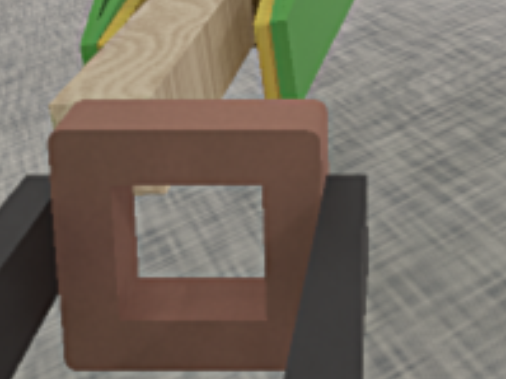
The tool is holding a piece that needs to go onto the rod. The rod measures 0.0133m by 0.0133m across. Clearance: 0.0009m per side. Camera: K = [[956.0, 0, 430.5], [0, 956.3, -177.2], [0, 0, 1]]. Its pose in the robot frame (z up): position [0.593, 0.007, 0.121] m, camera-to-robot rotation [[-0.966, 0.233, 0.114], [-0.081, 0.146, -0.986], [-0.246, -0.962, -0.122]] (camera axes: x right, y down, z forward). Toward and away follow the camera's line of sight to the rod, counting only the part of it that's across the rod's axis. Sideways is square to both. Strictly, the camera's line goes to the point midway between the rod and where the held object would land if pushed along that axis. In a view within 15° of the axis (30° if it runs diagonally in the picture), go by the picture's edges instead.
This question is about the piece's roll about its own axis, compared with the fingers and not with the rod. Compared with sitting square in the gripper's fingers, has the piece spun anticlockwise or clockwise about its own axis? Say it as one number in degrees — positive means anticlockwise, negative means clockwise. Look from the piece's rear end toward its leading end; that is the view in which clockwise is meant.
0
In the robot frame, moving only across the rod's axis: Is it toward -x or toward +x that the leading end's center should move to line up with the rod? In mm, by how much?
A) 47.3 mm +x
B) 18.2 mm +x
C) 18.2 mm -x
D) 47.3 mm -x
B
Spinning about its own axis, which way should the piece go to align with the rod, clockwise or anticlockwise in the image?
It should go anticlockwise.
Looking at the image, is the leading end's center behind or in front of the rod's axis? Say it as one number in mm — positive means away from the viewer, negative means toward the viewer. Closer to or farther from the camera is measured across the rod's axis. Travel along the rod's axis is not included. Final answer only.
-12.2
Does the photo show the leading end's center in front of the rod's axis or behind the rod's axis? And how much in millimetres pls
in front, 12.2 mm
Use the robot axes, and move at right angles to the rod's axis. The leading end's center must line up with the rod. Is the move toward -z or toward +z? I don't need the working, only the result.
+z
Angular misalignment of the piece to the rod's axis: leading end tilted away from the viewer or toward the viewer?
away
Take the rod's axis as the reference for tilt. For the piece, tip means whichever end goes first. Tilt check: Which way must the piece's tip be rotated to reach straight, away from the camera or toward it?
The tip must be rotated 3° toward the camera.
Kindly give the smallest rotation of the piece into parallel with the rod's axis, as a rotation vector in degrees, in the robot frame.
[0, 0, -4]
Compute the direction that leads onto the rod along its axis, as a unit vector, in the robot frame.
[0.00, -1.00, 0.05]
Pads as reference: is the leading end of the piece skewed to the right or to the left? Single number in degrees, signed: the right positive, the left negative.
0
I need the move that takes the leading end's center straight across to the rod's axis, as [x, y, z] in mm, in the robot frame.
[18.2, 0.1, 1.6]
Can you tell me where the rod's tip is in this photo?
x=101, y=158
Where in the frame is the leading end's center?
x=205, y=214
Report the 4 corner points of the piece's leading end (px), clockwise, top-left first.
x=71, y=98, x=327, y=98, x=332, y=325, x=88, y=325
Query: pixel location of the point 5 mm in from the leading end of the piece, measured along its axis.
x=193, y=243
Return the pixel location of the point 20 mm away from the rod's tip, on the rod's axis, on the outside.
x=23, y=261
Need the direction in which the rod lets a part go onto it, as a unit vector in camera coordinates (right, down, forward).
[0.07, -0.20, 0.98]
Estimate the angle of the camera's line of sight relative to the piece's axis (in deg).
35°
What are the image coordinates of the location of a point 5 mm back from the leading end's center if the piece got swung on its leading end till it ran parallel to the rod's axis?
x=190, y=243
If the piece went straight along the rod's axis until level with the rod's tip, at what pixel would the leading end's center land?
x=242, y=140
